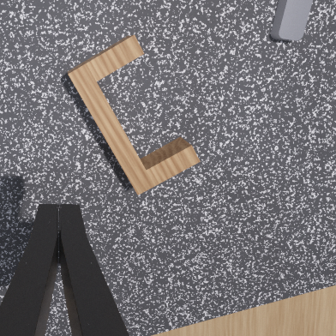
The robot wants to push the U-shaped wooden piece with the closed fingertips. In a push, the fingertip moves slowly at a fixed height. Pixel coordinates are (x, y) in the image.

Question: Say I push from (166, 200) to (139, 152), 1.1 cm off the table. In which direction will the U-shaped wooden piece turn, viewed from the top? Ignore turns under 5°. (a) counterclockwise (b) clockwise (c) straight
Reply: c
